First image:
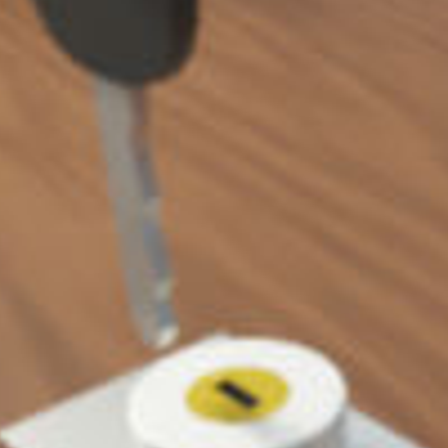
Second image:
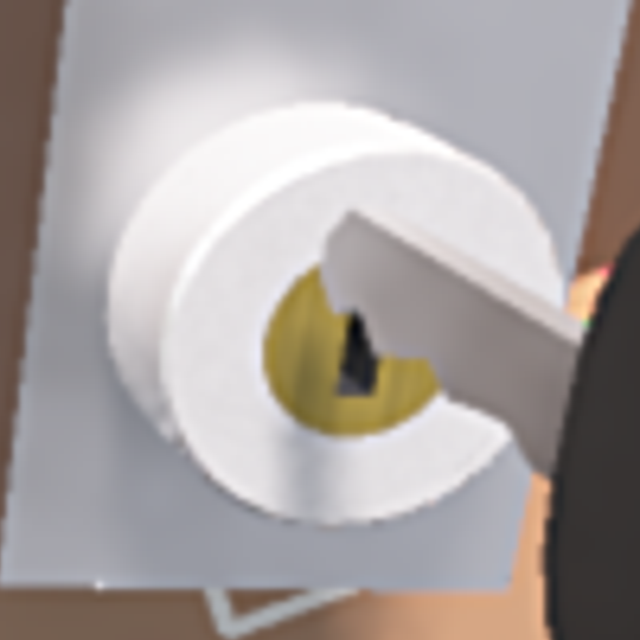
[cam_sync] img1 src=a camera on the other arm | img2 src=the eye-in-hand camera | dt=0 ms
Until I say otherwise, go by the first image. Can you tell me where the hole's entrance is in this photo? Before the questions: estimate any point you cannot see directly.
(237, 394)

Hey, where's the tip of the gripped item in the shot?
(159, 342)

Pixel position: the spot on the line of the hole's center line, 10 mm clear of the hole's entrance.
(229, 321)

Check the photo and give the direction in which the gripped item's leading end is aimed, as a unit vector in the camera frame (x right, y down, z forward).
[0.03, 0.81, 0.58]

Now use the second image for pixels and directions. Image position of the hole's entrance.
(363, 342)

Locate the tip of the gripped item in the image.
(340, 254)

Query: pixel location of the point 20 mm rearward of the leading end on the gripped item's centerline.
(487, 350)

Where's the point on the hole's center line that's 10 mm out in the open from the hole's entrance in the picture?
(428, 390)

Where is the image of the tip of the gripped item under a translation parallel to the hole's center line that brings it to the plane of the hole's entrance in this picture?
(301, 228)

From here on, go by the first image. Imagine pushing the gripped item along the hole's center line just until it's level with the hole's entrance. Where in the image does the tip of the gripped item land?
(166, 387)

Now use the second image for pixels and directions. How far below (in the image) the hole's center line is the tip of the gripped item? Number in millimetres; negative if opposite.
-7.6

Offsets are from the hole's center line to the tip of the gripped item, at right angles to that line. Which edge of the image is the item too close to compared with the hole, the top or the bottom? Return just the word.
top

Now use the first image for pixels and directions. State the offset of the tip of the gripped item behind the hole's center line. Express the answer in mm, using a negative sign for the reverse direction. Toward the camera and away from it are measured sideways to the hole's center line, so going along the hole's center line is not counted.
3.6

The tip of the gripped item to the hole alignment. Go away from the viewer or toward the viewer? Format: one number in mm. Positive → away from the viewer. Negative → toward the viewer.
-3.6
